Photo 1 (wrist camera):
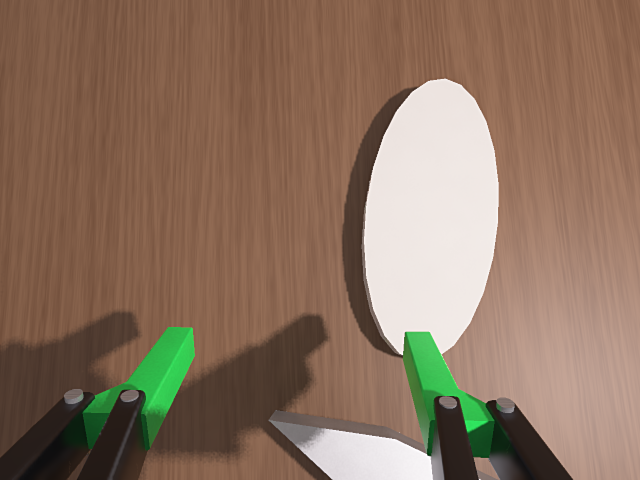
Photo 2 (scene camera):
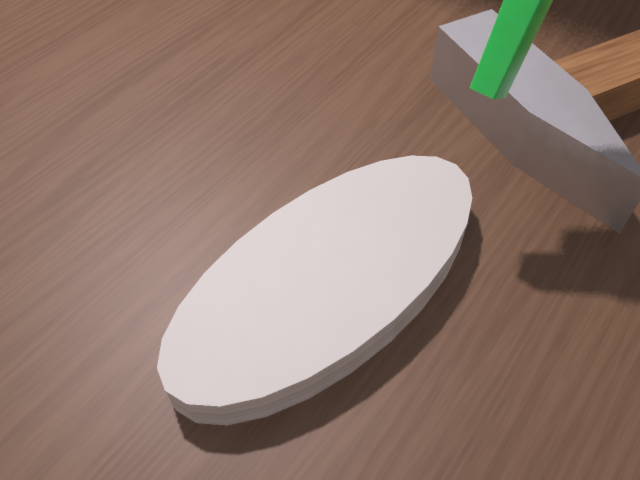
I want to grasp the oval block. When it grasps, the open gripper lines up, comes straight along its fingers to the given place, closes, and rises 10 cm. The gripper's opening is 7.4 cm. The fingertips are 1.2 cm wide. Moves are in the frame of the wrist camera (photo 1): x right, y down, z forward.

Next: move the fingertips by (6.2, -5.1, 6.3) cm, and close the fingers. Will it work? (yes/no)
yes

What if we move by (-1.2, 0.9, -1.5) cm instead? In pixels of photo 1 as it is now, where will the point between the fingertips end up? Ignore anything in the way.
(258, 383)

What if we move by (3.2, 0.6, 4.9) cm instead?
(373, 334)

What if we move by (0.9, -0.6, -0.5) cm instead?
(324, 330)

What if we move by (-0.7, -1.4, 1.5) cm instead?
(280, 298)

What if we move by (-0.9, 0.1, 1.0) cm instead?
(274, 342)
